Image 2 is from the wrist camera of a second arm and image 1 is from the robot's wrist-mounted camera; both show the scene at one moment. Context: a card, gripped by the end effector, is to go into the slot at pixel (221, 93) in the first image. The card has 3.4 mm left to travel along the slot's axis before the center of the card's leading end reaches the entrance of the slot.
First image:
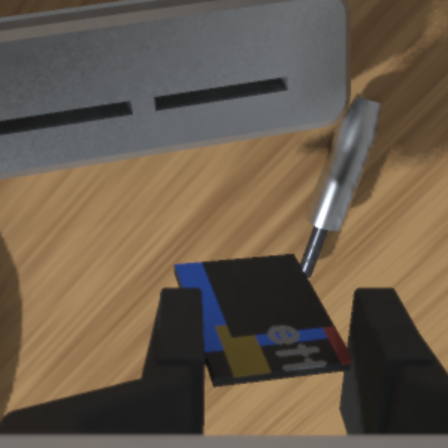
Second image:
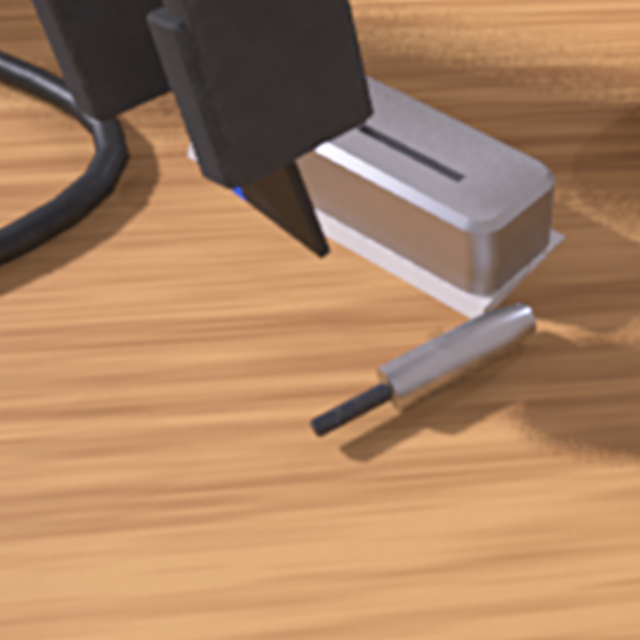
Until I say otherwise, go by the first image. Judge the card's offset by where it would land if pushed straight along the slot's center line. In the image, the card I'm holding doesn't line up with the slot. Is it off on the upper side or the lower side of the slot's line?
lower
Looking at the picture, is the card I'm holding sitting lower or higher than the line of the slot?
lower
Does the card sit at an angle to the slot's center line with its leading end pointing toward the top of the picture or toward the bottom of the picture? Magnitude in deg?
up, 13°
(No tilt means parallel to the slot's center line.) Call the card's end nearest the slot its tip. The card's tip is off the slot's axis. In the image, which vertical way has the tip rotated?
Up
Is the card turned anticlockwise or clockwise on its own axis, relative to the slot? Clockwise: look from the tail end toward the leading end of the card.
clockwise
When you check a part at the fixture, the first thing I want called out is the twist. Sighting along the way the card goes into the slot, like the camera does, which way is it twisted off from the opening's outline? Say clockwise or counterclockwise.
clockwise
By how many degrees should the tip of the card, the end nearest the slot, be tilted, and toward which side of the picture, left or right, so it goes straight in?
2° to the right
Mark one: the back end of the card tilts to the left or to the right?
right
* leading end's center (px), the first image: (234, 262)
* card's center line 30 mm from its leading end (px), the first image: (281, 366)
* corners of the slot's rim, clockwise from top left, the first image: (153, 97), (287, 76), (287, 90), (155, 111)
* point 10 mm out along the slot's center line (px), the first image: (235, 104)
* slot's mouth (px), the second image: (410, 152)
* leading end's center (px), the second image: (278, 219)
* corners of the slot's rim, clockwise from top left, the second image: (355, 129), (364, 123), (466, 176), (457, 182)
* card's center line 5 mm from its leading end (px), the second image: (269, 199)
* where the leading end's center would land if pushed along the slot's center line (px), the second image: (280, 235)
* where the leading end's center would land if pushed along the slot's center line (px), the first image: (230, 256)
